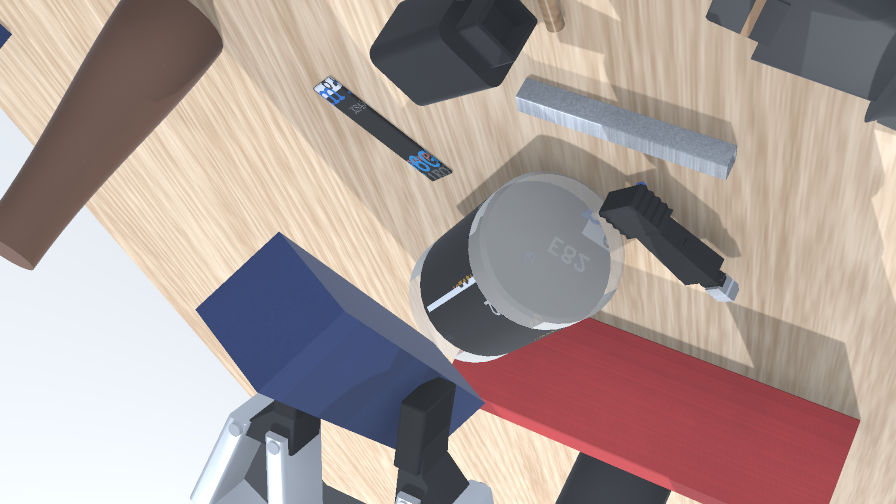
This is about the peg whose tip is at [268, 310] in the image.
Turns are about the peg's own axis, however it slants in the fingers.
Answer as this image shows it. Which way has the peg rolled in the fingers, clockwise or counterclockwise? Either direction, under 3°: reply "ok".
clockwise
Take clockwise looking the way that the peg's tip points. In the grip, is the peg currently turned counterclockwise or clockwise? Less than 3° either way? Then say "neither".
counterclockwise
